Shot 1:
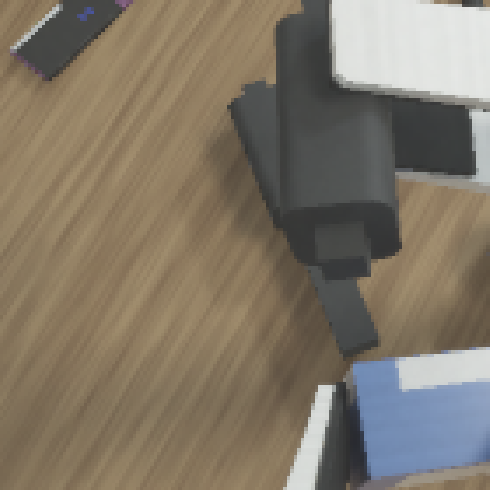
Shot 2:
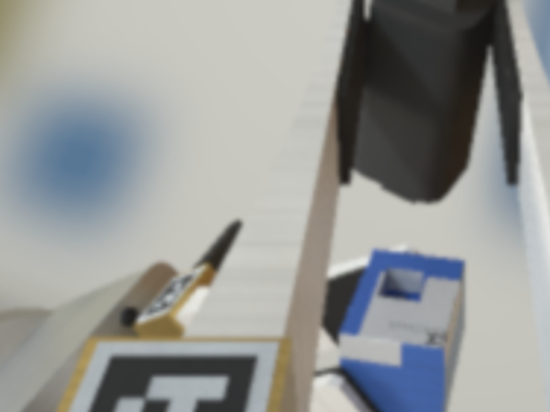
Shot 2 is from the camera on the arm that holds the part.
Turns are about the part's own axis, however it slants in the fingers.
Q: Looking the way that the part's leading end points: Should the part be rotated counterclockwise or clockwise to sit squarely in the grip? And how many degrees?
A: 27° counterclockwise

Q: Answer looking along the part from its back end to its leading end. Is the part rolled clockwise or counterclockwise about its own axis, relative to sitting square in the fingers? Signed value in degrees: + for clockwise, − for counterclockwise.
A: +27

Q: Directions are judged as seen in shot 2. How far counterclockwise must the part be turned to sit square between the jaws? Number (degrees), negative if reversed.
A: +27

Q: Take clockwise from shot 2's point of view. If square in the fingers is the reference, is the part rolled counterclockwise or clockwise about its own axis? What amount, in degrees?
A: 27° clockwise
